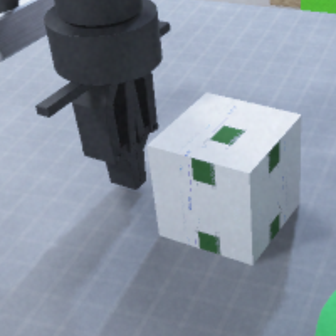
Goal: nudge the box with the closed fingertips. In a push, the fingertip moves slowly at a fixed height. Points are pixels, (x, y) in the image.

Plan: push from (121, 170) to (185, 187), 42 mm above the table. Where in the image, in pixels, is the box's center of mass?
(228, 176)

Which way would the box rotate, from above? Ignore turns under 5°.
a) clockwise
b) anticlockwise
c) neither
b
